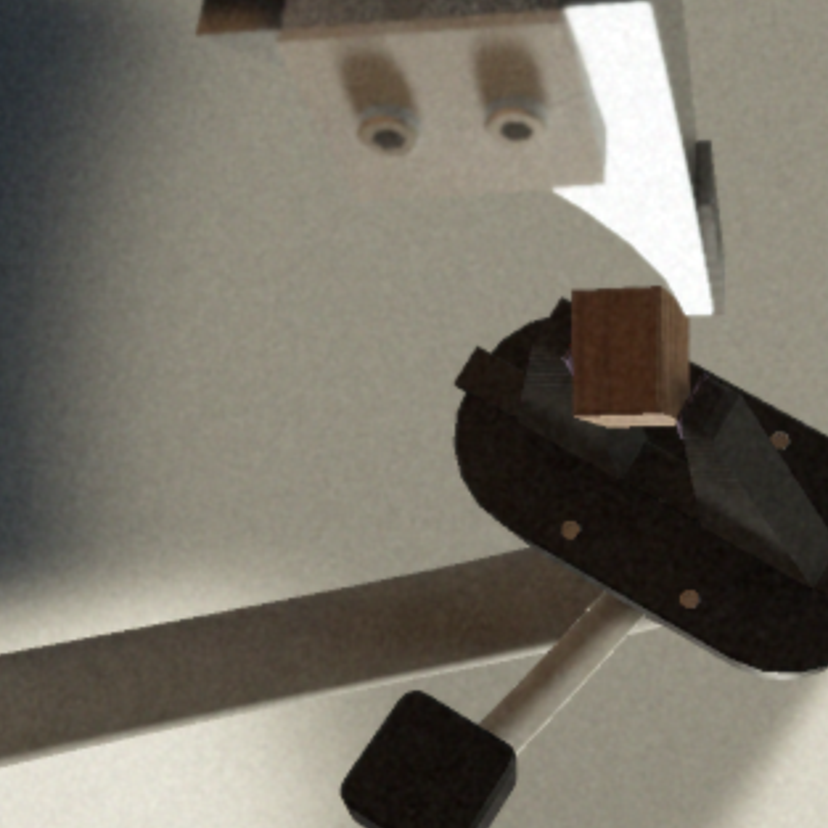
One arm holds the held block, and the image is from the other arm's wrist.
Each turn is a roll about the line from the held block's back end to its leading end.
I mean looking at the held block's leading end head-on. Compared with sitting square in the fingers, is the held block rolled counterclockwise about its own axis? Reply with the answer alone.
Yes

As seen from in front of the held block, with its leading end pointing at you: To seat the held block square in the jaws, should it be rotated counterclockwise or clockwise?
Clockwise

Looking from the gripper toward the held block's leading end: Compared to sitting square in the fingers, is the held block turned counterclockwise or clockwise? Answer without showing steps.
Clockwise
